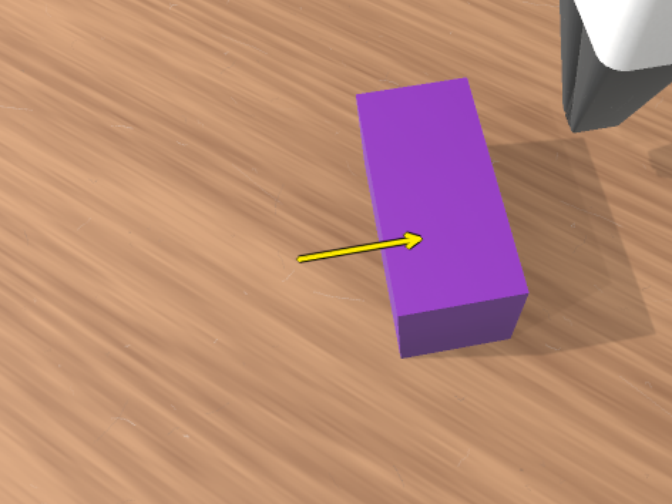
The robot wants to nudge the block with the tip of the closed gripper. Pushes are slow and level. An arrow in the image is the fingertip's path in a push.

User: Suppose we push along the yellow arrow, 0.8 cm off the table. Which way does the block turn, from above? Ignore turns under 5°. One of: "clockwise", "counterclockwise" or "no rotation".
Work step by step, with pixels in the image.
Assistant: The push goes from (299, 259) to (418, 238).
In the image, it goes mostly right.
The center of mass is at (433, 218). Projected to the push's height, it's at (433, 235).
The push's line passes through the center of mass.
Pushing right, through the center of mass, slides it with almost no turn.
Answer: no rotation
